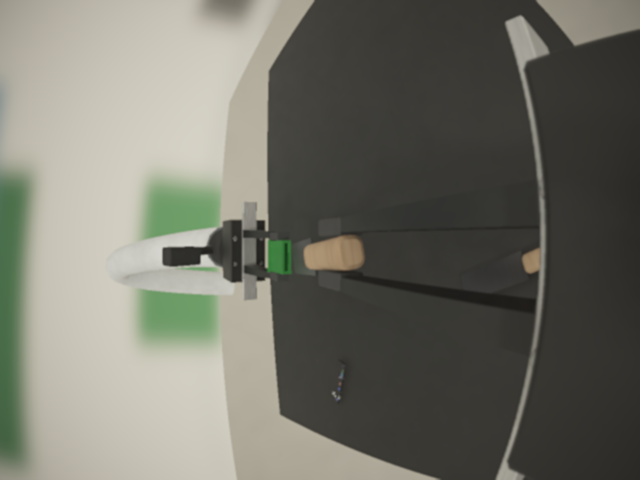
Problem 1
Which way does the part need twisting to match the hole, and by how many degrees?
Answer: Clockwise, 6°
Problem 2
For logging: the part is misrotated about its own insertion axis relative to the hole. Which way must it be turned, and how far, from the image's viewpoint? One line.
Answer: clockwise 6 degrees
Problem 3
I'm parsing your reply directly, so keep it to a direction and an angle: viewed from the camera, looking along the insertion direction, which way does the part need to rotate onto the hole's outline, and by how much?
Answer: clockwise 6°
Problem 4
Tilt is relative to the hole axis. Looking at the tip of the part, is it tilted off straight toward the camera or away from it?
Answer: Away
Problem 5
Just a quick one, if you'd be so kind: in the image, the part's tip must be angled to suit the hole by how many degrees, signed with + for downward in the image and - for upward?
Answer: -3°
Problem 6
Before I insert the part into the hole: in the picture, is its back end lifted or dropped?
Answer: Lifted
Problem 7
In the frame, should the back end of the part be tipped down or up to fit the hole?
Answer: down
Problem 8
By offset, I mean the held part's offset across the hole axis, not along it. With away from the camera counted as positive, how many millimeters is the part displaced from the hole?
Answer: -4.4 mm
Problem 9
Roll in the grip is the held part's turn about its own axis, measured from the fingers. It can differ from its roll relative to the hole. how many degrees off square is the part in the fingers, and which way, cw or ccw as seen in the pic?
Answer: 7° ccw
